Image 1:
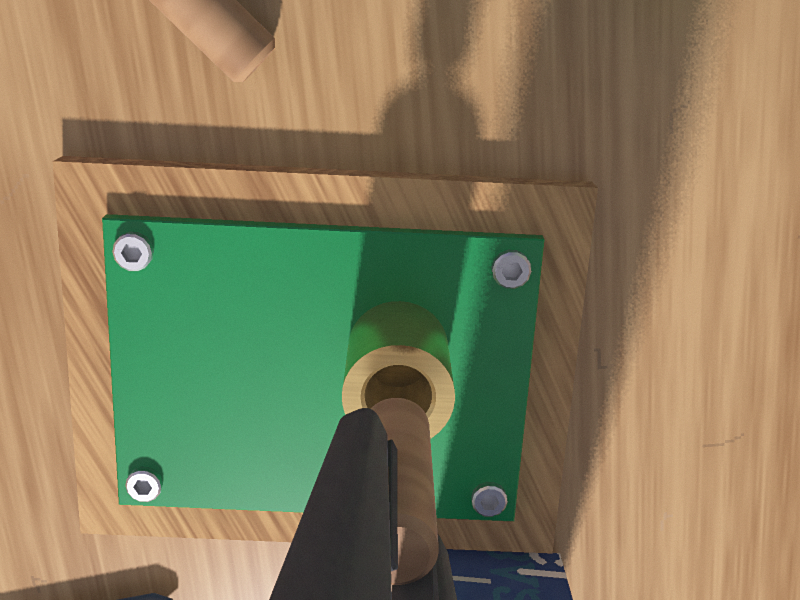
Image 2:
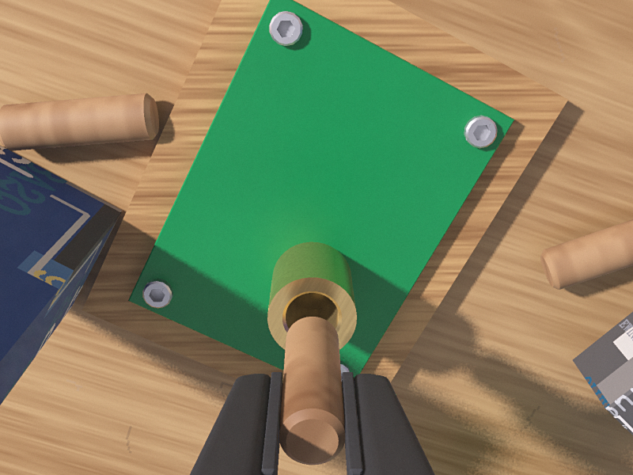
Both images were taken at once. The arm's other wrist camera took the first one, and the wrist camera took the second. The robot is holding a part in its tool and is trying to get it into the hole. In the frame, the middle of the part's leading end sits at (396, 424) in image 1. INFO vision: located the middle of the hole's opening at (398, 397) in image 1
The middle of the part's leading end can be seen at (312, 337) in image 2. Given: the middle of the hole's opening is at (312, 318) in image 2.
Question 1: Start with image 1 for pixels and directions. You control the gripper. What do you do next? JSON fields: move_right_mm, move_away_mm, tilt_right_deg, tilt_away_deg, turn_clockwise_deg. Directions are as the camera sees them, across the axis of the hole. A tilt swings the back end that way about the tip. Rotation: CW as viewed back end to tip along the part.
{"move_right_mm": 0.4, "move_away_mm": -0.2, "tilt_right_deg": 0, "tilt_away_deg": 0, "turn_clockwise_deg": 0}
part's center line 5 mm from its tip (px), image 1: (396, 440)
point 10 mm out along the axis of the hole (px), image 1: (398, 426)
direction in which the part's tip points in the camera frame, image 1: [0.00, -0.34, 0.94]
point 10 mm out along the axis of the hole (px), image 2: (312, 341)
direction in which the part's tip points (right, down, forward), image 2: [0.00, -0.34, 0.94]
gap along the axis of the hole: 9 mm
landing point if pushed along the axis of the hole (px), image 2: (312, 316)
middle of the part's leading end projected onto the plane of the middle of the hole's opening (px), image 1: (396, 398)

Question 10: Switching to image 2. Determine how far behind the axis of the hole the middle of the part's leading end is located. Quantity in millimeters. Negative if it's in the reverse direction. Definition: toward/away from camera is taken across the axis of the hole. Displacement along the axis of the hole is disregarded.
0

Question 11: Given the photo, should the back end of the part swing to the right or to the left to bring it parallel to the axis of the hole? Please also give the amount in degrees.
0°
